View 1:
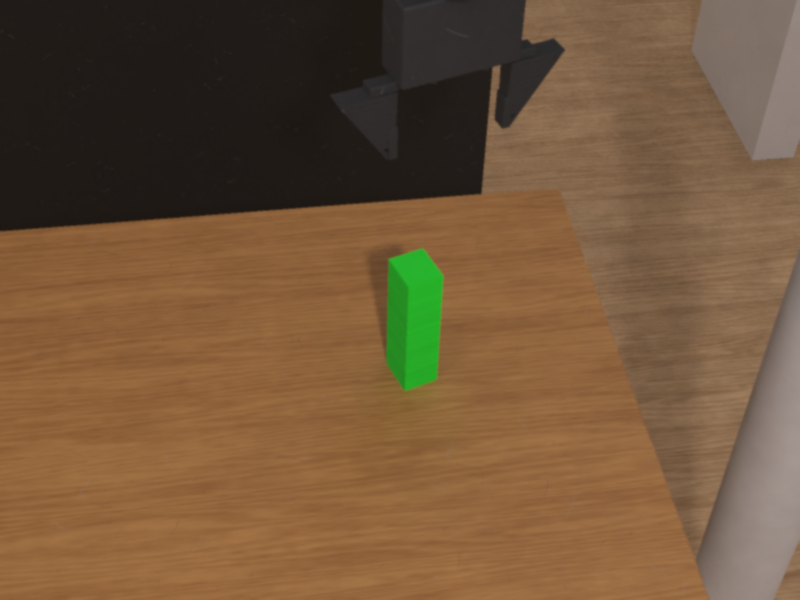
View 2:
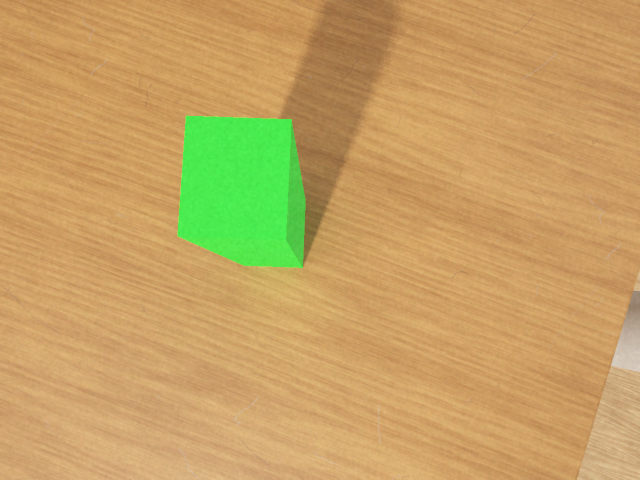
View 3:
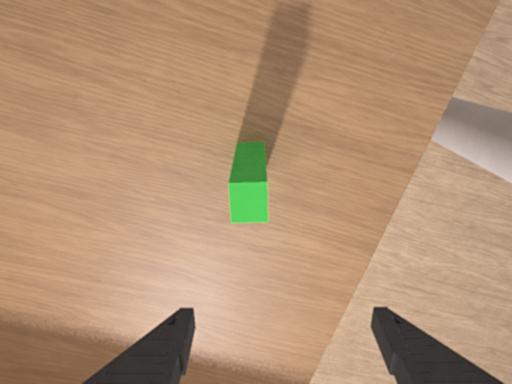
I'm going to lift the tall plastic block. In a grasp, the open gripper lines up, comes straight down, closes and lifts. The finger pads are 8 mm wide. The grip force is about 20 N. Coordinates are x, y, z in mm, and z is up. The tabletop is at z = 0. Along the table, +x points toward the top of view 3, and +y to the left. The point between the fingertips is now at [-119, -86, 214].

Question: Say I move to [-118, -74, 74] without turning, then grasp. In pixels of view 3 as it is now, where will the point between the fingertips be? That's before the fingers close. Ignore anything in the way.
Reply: [255, 186]

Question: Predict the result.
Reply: It's held firmly, and lifts cleanly.
